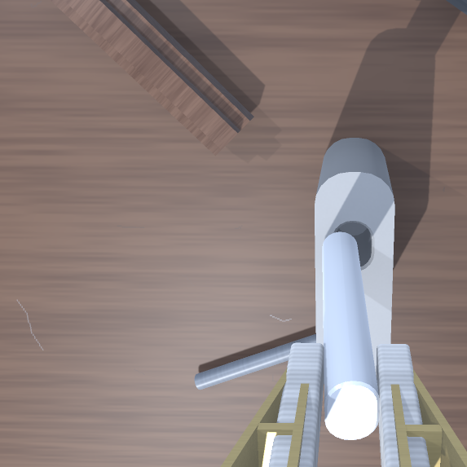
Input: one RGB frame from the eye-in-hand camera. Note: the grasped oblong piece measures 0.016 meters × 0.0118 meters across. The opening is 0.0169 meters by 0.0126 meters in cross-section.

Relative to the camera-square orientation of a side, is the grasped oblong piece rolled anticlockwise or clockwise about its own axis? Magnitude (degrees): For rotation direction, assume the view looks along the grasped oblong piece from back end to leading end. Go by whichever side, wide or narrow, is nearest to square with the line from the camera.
4 degrees clockwise
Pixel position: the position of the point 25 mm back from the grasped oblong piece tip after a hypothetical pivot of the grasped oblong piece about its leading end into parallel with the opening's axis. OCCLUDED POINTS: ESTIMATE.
(337, 287)
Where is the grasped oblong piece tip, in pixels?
(339, 252)
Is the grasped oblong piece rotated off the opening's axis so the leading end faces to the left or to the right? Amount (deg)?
3 degrees left
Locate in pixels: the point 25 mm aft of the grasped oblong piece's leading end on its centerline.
(343, 293)
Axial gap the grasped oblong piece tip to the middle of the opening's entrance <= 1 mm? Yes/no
Yes
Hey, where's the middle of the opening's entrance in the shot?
(353, 246)
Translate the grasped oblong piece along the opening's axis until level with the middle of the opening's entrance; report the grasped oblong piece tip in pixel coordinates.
(339, 251)
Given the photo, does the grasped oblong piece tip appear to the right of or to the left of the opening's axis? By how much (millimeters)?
4 mm left
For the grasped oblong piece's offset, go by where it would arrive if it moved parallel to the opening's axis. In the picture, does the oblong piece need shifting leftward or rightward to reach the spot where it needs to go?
It needs shifting rightward.
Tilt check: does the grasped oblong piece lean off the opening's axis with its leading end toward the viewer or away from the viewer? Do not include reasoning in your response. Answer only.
Toward
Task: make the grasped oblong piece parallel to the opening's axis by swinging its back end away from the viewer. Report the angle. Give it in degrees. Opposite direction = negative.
-4
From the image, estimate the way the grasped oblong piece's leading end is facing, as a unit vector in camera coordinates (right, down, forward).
[-0.05, -0.35, 0.94]
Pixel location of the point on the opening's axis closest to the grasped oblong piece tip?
(353, 247)
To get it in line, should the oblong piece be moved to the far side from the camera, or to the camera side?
To the camera side, 2 mm.
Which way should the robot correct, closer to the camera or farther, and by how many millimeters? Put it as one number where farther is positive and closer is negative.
-2 mm
